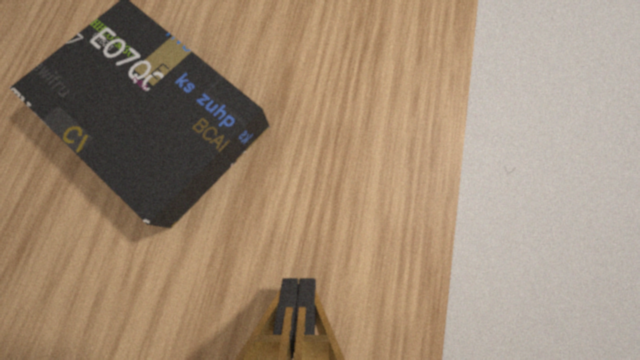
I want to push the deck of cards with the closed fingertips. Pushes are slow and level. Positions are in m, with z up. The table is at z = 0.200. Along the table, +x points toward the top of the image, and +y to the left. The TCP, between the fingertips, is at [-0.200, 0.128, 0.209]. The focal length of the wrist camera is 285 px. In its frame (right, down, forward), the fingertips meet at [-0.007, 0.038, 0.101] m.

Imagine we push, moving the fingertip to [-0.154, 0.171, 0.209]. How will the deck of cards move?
It slides along with almost no turn.

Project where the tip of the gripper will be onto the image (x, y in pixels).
[191, 162]
